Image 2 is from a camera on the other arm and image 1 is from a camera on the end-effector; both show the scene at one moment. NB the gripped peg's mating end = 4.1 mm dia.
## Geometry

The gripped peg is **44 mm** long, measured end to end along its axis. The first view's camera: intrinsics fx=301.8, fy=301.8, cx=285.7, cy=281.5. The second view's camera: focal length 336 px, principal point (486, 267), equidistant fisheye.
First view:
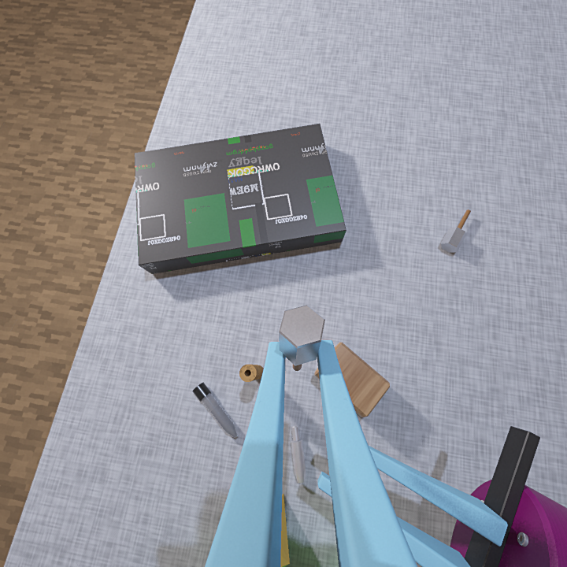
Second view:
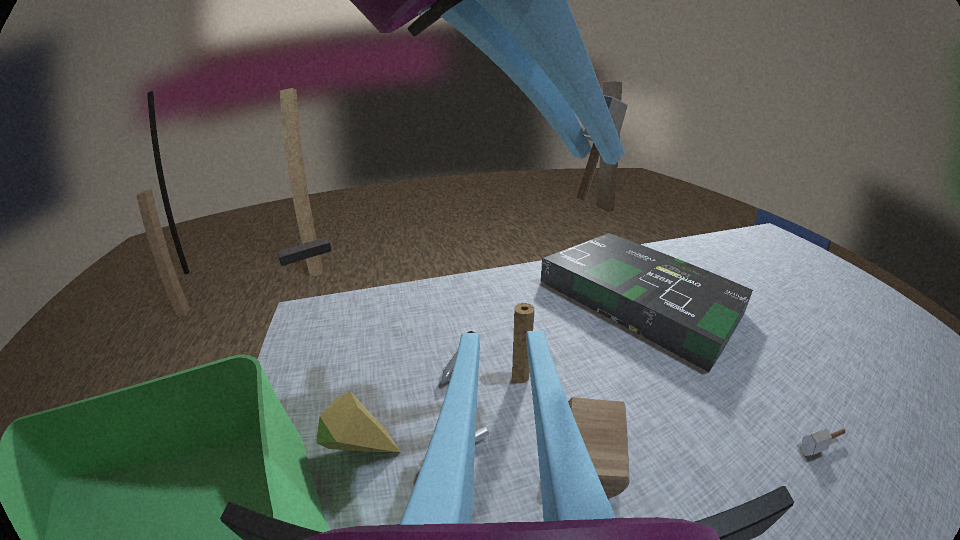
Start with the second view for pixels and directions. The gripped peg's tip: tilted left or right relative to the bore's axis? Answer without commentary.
Left
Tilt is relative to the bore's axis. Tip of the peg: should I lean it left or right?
Right.
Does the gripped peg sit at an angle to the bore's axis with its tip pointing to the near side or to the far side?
Near side
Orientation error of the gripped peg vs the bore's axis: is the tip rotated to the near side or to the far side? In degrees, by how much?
Near side, 9°
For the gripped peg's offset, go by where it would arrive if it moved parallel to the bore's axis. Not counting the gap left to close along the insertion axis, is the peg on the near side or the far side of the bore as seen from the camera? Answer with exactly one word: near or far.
near
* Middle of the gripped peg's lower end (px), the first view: (297, 366)
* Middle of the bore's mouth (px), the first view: (247, 373)
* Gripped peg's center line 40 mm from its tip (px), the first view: (301, 330)
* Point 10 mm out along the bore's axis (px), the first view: (245, 373)
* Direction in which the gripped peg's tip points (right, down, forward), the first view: [-0.01, 0.54, 0.84]
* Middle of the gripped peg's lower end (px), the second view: (580, 199)
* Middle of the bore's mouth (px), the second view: (524, 308)
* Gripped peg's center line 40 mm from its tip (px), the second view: (608, 109)
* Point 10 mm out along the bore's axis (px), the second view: (525, 293)
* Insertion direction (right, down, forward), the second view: [0.02, 0.90, 0.44]
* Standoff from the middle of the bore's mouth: 71 mm
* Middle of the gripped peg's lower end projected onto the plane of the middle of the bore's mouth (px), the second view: (565, 336)
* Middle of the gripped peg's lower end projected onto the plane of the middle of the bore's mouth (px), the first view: (296, 366)
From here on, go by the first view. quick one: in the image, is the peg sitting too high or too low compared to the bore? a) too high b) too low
a
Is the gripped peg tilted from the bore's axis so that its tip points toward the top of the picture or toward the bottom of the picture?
Down
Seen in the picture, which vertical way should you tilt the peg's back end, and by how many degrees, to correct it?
Down, 17°
